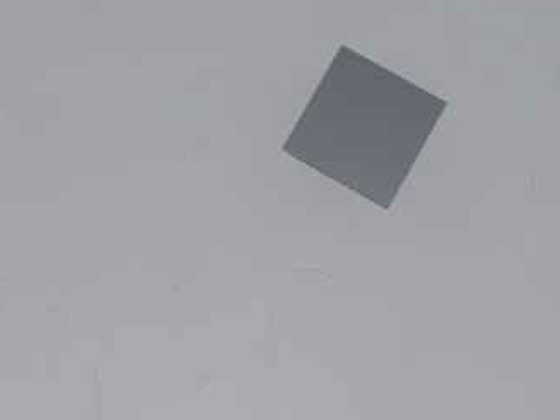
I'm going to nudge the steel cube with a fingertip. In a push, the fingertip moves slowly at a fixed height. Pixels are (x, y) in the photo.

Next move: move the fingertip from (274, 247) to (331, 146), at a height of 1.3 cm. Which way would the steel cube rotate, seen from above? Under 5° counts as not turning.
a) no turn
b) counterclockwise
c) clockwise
c
